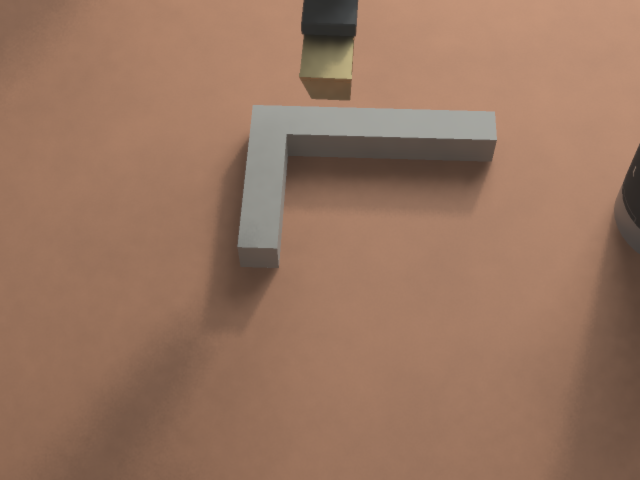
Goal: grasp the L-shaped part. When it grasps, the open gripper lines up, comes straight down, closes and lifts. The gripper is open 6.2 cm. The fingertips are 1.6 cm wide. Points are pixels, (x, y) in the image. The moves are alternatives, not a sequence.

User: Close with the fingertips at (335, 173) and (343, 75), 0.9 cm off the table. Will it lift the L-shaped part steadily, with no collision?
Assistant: Yes

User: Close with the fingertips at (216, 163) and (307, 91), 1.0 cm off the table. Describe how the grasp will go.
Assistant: It slips out as the fingers close.

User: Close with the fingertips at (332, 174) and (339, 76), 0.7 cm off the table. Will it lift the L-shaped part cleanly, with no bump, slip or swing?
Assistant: Yes

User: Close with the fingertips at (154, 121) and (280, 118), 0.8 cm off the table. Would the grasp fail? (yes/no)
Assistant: yes

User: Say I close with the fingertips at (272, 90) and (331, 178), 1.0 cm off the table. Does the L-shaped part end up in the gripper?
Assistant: Yes.

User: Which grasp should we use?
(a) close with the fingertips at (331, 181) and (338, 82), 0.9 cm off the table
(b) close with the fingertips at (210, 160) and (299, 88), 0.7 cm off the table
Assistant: (a)

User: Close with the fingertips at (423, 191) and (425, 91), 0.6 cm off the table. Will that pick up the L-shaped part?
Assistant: Yes.

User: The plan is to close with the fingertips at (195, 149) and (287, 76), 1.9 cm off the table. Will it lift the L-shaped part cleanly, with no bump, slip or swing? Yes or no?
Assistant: No

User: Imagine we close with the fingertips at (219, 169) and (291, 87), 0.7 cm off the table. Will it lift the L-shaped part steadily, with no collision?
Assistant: No

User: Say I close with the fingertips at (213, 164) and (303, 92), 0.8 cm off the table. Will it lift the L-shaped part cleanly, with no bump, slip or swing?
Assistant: No.
